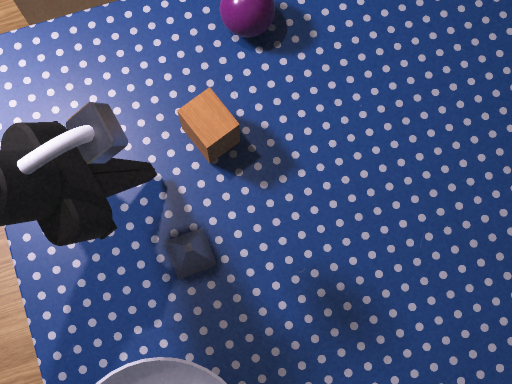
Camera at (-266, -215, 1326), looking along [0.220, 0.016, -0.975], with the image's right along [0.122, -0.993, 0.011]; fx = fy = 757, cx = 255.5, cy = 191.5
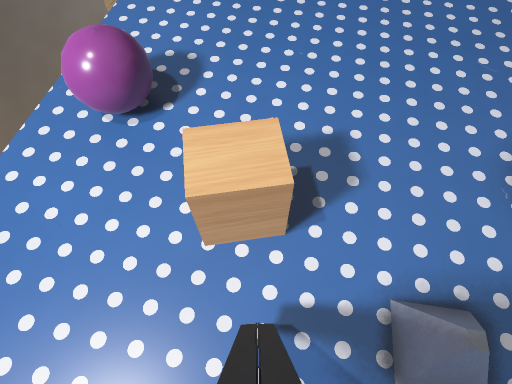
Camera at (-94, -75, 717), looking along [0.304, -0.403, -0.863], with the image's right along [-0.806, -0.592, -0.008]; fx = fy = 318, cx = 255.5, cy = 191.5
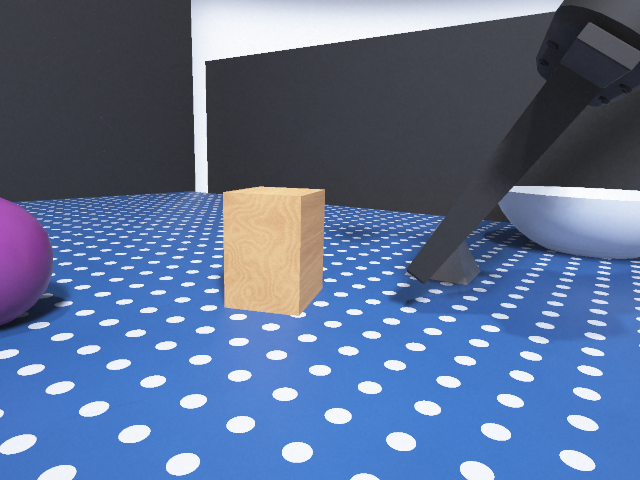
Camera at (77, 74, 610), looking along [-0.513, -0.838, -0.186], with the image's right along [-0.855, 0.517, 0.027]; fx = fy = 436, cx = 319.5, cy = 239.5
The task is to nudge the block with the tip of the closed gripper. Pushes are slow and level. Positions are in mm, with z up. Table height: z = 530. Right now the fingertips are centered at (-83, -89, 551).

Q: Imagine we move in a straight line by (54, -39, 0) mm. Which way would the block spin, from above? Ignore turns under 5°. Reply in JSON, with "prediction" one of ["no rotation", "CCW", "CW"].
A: {"prediction": "CW"}
